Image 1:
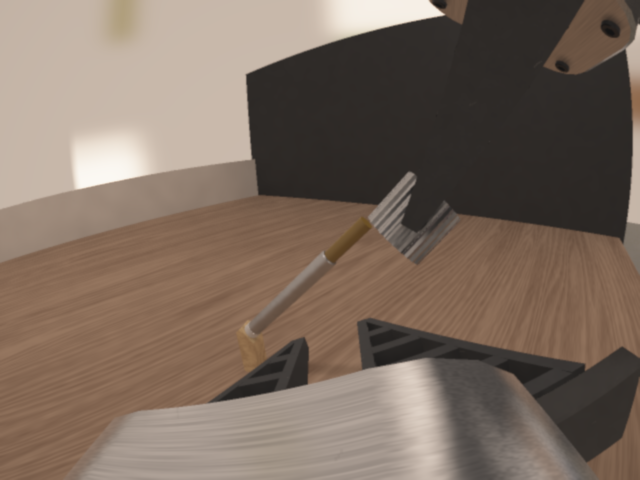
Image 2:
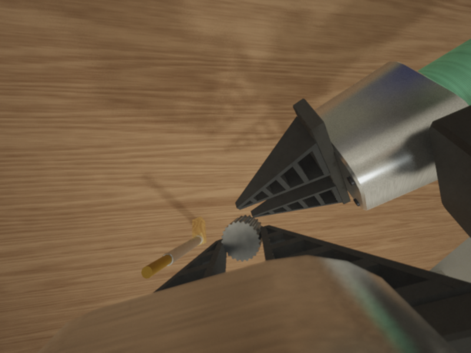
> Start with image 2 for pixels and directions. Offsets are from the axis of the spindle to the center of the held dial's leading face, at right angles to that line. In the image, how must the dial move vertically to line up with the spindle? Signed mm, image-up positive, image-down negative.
-32.6 mm

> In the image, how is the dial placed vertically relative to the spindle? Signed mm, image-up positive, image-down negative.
+32.6 mm

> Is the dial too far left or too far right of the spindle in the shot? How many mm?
Right, 71.3 mm

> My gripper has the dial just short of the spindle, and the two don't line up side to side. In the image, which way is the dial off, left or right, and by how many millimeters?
Right, 71.3 mm

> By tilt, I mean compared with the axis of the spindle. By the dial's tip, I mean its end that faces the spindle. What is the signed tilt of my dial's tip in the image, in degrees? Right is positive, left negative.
7°

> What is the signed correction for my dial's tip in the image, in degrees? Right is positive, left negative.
-7°

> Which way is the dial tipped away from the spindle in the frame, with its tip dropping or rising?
rising

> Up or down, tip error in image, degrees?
Up 6°

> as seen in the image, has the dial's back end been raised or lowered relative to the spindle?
it's been lowered.
